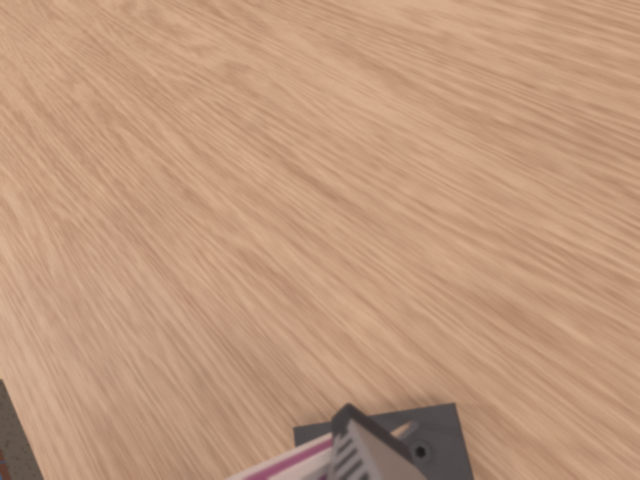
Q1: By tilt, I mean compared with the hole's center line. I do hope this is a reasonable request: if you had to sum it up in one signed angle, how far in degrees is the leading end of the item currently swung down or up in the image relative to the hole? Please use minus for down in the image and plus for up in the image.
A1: +7°

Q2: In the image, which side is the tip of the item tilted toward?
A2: Right

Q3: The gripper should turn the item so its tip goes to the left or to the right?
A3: So the tip goes to the left.

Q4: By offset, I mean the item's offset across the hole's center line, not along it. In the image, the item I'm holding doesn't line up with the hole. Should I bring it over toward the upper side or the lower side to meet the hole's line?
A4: lower

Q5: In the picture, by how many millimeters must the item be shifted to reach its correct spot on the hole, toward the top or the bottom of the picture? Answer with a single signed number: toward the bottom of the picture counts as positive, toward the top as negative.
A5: +9 mm

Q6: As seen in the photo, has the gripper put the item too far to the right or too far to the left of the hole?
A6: It has put it too far to the left.

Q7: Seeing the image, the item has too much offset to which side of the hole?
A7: The left
